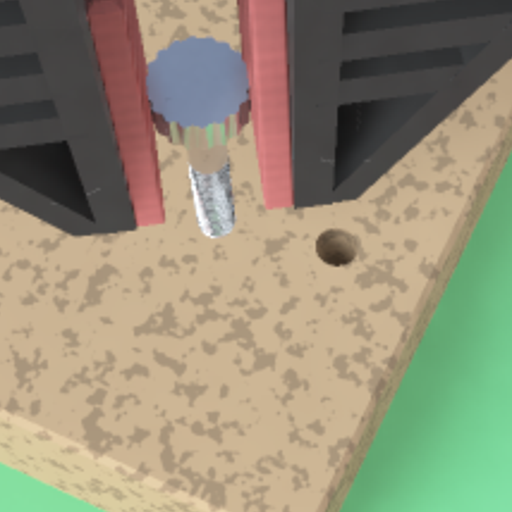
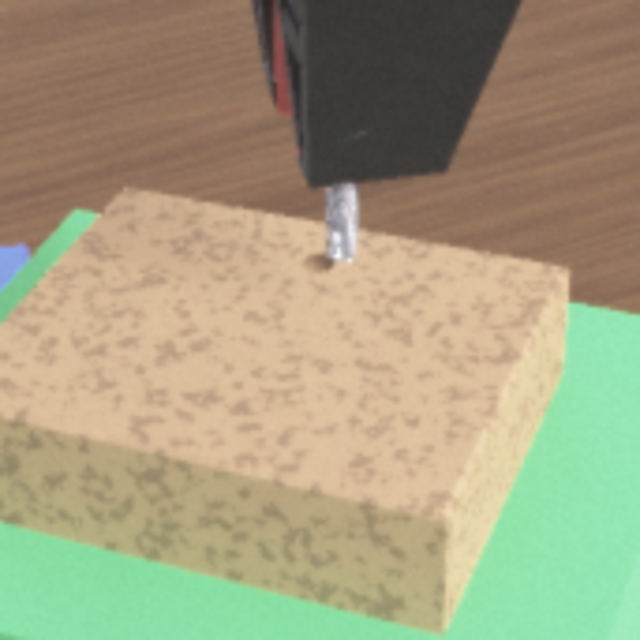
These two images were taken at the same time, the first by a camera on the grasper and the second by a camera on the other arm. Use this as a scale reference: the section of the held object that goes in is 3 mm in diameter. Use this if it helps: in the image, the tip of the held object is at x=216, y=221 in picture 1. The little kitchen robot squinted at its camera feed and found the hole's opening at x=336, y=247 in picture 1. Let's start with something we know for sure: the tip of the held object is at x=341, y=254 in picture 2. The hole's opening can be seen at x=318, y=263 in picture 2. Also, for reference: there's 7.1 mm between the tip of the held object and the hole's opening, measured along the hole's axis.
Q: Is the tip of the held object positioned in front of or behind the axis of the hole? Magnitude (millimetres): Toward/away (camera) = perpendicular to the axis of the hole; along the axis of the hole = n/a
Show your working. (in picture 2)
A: Picture 2: lower end at x=341, y=254, hole at x=318, y=263
Picture 1: lower end at x=216, y=221, hole at x=336, y=247
Let g be the gap along the axis, d the offset away from picture 2's camera, and s the offset to the right in picture 2
s ≈ 2.4 mm
In picture 2 it looks 0.9 mm out along the axis: 0.85 g + 0.53 d = 0.9
In picture 1 it looks -9.6 mm across the axis (right is positive): 1.0 d + 0.04 s = -9.6
Solving: g = 7.1 mm, d = -9.7 mm
Answer: 9.7 mm in front

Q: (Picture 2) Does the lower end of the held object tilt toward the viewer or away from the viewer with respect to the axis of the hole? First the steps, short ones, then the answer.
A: If it were straight, the held object would be seen about 58° from end-on
It's seen about 55° from end-on
Its upper end leans 58 - 55 = 3° toward the viewer, so its lower end points away from the viewer
Answer: away

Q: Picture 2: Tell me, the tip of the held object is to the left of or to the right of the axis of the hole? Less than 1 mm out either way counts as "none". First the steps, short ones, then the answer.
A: Lower end at x=341, y=254, hole at x=318, y=263
Gap along the axis ≈ 7.1 mm
Pushed straight in, it lands at x=341, y=313
Its miss has a component of 23.3 px to the right
Scale that way ≈ 9.57 px/mm
Offset = 23.3 / 9.57 = 2.4 mm
Answer: right
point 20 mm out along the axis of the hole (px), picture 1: x=353, y=119
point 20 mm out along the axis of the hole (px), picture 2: x=316, y=96
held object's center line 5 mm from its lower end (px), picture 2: x=342, y=212
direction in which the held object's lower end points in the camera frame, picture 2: [0.03, 0.83, 0.56]
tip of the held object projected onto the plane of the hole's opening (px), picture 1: x=217, y=262
